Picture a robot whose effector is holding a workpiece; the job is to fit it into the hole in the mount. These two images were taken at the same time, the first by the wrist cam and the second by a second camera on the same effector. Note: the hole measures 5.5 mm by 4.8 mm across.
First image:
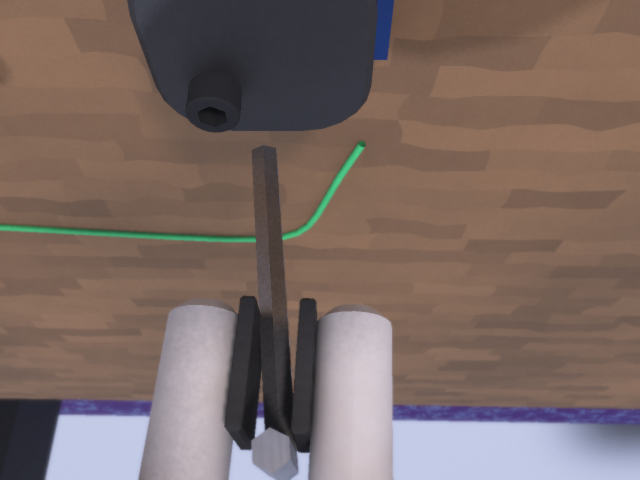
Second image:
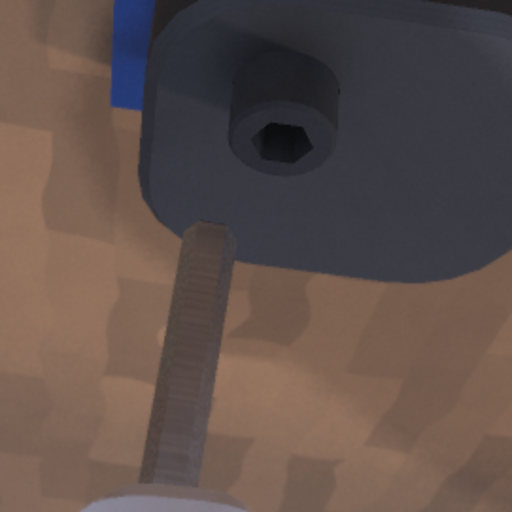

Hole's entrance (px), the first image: (212, 116)
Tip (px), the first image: (264, 151)
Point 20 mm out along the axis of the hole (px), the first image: (200, 216)
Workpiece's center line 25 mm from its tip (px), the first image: (271, 283)
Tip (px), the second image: (211, 232)
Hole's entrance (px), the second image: (281, 143)
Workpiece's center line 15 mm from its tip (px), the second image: (185, 382)
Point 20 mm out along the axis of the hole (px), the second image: (267, 342)
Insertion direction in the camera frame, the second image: [0.07, -0.89, 0.46]
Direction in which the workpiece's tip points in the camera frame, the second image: [0.14, -0.92, 0.37]
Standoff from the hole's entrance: 3.8 mm
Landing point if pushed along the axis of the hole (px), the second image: (214, 199)
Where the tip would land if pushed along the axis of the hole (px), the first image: (265, 134)

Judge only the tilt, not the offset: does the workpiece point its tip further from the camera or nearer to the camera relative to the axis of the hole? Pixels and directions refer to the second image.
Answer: Nearer

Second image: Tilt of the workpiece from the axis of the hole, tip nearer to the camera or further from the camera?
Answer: Nearer

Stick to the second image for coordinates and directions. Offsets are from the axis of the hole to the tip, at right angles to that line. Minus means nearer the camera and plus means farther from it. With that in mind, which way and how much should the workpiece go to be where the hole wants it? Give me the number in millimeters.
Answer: -8.4 mm

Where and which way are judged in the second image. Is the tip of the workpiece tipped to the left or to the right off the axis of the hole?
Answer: Right

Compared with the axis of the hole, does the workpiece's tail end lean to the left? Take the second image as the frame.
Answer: Yes
